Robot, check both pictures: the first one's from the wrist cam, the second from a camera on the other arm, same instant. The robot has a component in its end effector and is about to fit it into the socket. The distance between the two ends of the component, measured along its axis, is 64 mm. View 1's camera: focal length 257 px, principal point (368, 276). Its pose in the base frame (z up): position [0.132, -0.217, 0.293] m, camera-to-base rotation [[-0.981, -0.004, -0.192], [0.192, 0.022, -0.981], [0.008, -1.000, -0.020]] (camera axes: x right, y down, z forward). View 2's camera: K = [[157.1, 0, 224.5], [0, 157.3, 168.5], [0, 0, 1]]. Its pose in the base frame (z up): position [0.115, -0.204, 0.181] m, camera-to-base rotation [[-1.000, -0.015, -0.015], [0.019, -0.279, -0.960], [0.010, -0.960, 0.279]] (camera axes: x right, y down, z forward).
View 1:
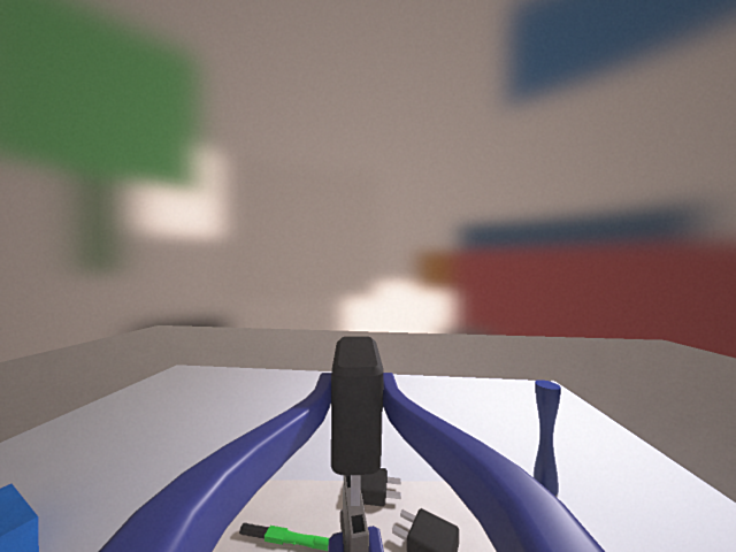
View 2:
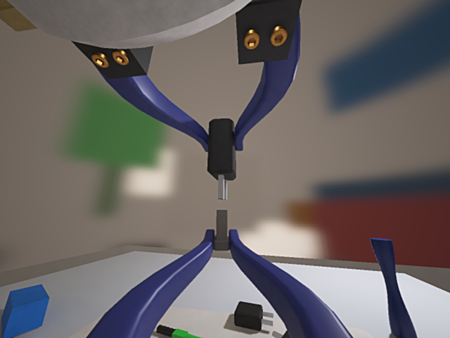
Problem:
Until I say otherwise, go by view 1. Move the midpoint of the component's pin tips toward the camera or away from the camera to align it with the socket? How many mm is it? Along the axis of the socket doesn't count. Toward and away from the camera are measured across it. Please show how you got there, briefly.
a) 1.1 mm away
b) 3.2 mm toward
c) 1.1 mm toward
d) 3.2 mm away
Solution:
View 1: tip at (354, 478), socket at (354, 500)
View 2: tip at (222, 199), socket at (222, 209)
Let g be the gap along the axis, d the offset away from view 1's camera, and s the offset to the right in view 1
s ≈ 0.2 mm
In view 1 it looks 8.0 mm out along the axis: 0.72 g + 0.7 d = 8.0
In view 2 it looks 8.0 mm out along the axis: 1.0 g = 8.0
Solving: g = 8.0 mm, d = 3.2 mm
Final answer: b

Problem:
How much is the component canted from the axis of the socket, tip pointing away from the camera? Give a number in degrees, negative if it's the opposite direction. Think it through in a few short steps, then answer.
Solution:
If it were straight, the component would be seen about 49° from end-on
It's seen about 47° from end-on
Its back end leans 49 - 47 = 2° toward the camera, so its tip points away from the camera
Final answer: 2

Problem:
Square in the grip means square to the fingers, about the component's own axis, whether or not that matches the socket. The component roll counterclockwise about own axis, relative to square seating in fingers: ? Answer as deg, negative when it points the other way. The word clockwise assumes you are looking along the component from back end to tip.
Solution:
1

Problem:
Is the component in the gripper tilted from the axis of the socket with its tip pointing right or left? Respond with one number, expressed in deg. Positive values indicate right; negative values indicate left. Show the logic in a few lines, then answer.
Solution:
Tip at (354, 478)
50 mm back along its center line: (356, 379)
If it were straight, that would be at (355, 377)
The difference has a component of 1.0 px right
At about 2.13 px/mm, that's 1.0 / 2.13 = 0.5 mm
Its back end leans asin(0.5 / 50) = 1° that way, so its tip points left
Final answer: -1

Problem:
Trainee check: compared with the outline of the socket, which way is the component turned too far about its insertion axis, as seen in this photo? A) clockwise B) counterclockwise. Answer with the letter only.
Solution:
A

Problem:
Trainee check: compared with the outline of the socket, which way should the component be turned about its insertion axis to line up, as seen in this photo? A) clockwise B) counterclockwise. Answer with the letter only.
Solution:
B
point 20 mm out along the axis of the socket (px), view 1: (354, 459)
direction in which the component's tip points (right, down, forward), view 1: [-0.02, 1.00, 0.08]
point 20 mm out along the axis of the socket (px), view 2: (222, 185)
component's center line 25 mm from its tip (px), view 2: (223, 170)
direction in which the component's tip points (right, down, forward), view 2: [-0.01, 0.98, -0.22]
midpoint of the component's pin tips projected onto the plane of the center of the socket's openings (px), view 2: (222, 209)
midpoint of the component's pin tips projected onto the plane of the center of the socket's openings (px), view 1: (354, 494)
